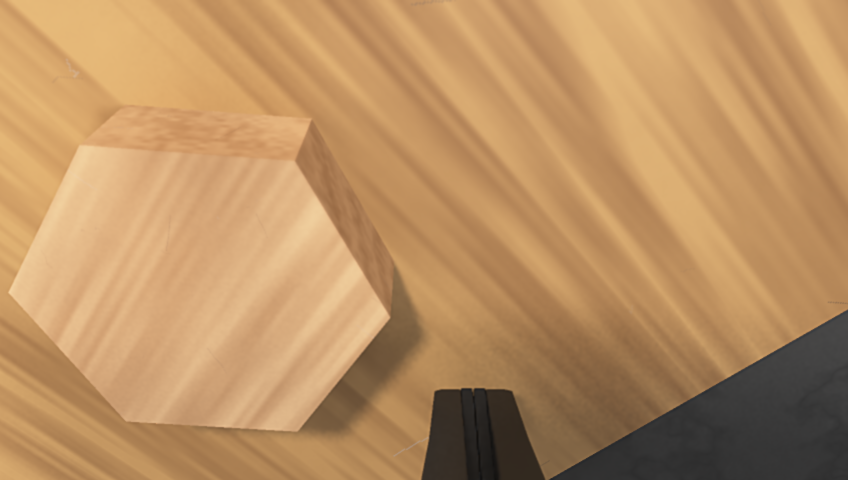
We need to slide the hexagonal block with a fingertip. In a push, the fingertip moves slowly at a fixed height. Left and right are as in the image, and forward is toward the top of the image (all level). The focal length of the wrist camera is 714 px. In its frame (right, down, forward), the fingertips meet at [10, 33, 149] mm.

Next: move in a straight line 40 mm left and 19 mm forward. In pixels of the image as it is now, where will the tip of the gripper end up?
[273, 326]

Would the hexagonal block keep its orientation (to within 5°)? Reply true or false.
false
